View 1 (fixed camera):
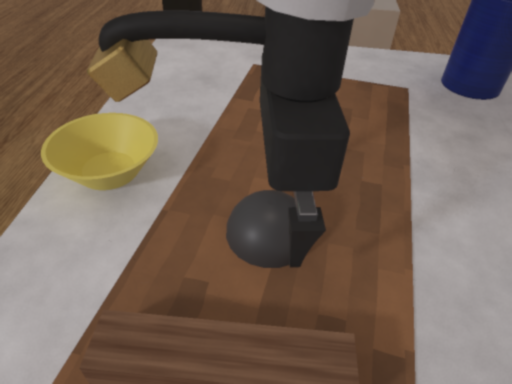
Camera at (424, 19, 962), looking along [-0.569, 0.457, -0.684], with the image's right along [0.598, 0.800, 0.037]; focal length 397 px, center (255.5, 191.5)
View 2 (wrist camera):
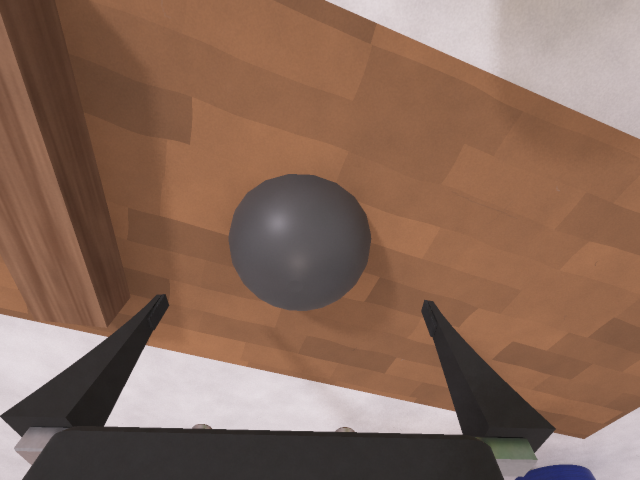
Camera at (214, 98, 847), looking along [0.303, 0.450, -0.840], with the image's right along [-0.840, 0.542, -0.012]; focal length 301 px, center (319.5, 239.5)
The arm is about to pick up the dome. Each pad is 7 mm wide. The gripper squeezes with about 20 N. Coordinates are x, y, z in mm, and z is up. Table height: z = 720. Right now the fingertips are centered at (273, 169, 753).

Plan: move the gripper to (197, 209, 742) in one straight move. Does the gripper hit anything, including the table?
Yes.
